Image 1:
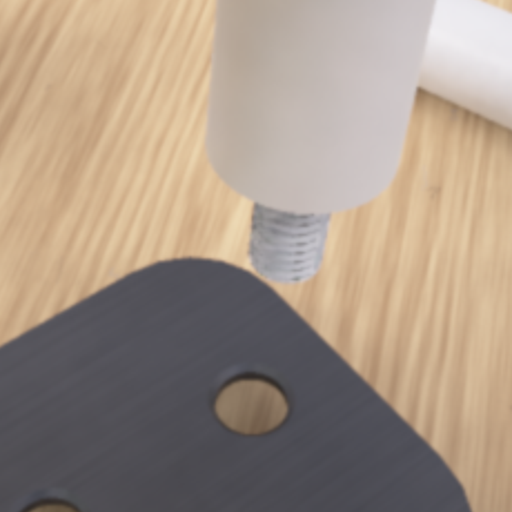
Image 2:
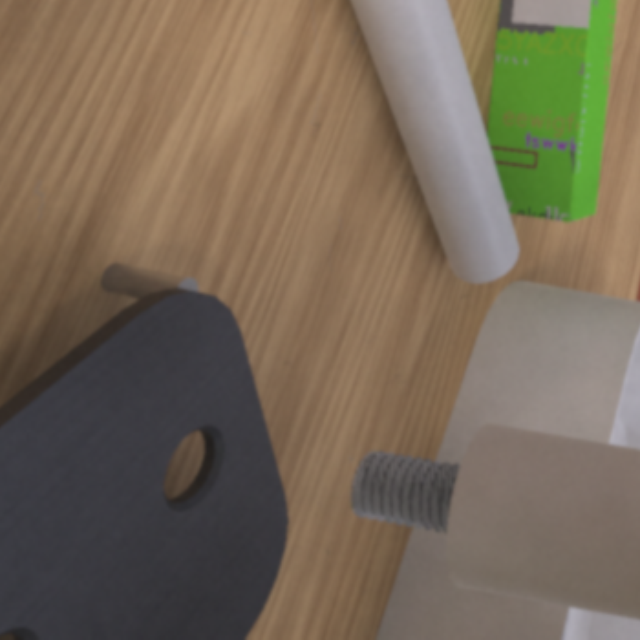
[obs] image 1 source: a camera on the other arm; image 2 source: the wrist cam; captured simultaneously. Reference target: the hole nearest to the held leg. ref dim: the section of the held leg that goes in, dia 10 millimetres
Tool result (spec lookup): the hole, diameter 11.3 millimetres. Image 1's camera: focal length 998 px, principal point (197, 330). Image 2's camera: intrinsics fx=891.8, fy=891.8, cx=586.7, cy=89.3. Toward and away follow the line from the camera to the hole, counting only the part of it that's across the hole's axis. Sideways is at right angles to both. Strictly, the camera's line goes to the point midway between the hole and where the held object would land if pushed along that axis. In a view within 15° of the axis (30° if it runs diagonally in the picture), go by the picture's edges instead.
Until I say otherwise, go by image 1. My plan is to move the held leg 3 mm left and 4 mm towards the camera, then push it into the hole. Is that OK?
No. Tilt the held leg's rear end 3° left and 4° towards the camera, pivoting on its tip. Then make that move, and push it straight in.
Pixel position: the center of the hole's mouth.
(251, 398)
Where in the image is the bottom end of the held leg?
(284, 258)
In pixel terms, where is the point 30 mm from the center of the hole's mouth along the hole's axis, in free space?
(257, 276)
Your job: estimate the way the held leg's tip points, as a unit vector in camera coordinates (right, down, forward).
[-0.04, 0.63, 0.77]
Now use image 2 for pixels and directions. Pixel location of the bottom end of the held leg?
(364, 482)
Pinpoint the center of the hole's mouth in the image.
(195, 467)
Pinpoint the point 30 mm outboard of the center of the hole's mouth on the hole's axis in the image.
(351, 513)
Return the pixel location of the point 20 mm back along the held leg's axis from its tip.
(483, 503)
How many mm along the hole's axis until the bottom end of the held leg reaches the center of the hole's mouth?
29 mm
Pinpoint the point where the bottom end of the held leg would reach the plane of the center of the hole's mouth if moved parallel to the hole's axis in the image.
(216, 441)
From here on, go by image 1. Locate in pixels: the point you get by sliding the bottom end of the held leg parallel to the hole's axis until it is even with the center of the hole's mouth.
(274, 379)
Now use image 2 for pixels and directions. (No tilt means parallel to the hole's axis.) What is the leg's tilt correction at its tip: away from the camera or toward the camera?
The tip needs 2° away from the camera.
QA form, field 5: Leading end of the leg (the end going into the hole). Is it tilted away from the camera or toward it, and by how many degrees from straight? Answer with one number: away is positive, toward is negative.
-2°
